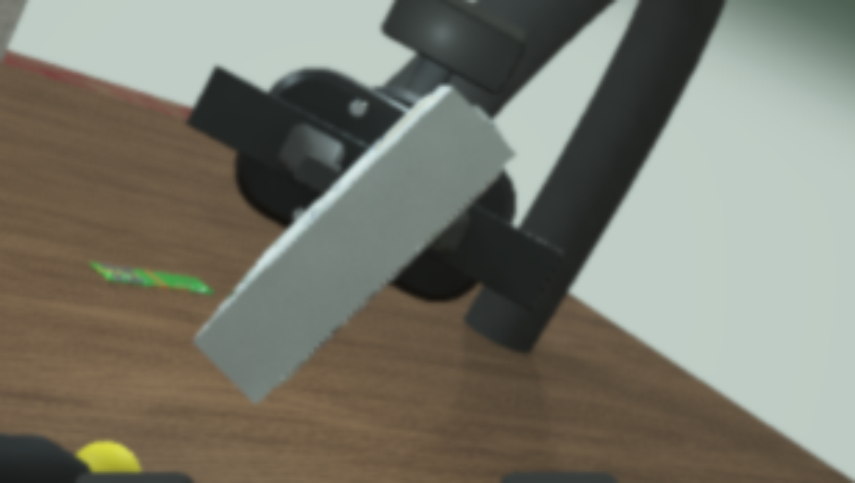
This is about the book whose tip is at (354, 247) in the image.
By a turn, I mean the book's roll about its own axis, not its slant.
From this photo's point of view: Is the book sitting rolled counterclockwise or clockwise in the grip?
Clockwise

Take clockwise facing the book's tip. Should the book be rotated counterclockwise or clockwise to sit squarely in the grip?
Counterclockwise

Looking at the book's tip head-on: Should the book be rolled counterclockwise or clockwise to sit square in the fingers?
Counterclockwise
